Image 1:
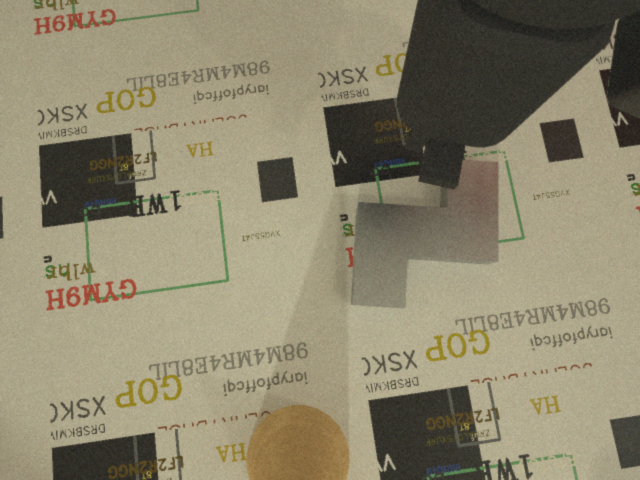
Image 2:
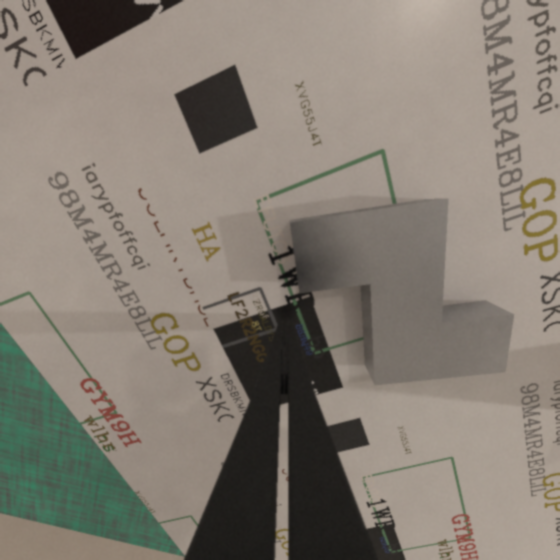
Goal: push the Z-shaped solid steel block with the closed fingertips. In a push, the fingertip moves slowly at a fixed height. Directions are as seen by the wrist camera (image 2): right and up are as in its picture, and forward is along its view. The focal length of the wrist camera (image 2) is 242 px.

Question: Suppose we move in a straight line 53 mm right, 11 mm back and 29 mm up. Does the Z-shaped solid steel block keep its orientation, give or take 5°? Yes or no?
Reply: No

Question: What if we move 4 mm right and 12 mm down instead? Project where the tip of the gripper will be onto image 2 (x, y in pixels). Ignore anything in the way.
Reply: (294, 357)
